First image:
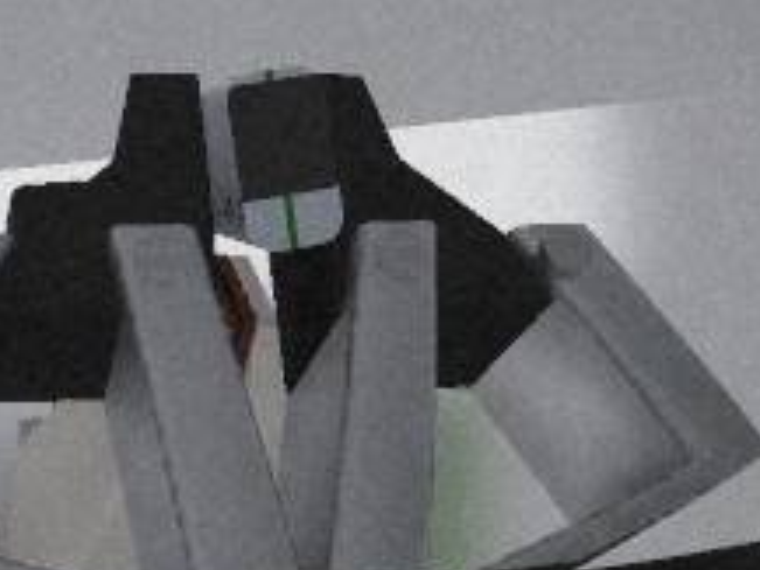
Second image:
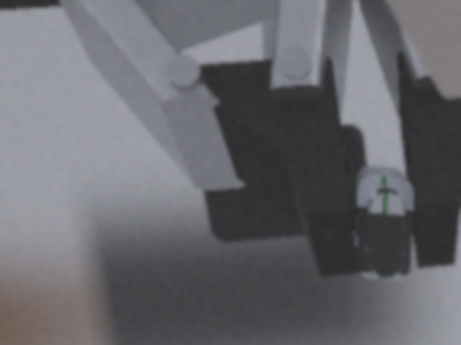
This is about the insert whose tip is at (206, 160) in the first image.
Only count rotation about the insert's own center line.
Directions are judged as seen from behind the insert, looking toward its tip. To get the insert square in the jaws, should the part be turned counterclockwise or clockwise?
clockwise
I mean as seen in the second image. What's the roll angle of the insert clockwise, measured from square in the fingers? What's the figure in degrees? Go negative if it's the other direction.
8.6
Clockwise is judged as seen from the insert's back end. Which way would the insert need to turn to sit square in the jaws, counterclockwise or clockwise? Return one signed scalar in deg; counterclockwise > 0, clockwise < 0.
-8.6
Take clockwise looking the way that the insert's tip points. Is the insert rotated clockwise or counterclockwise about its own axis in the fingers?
counterclockwise
